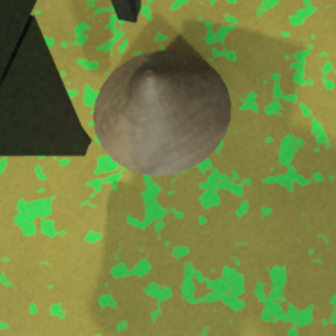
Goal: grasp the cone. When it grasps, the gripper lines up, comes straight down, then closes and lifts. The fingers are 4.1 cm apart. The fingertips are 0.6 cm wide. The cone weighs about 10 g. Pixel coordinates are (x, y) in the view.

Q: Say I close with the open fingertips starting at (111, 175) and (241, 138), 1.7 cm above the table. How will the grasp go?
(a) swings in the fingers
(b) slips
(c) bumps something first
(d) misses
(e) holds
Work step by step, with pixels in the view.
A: Way in: clear.
Between the pads: nothing. They close 1.3 cm to the side of it.
Answer: d
